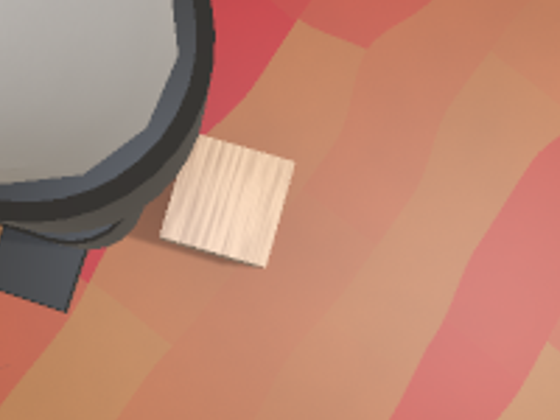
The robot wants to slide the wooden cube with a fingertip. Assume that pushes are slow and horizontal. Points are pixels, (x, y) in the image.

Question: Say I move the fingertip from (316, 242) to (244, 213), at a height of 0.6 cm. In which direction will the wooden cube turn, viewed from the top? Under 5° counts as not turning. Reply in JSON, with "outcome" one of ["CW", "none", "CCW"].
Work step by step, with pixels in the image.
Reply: In the image, it goes mostly left.
The center of mass is at (225, 202).
The push's line passes through the center of mass.
Pushing left, through the center of mass, slides it with almost no turn.
Answer: {"outcome": "none"}
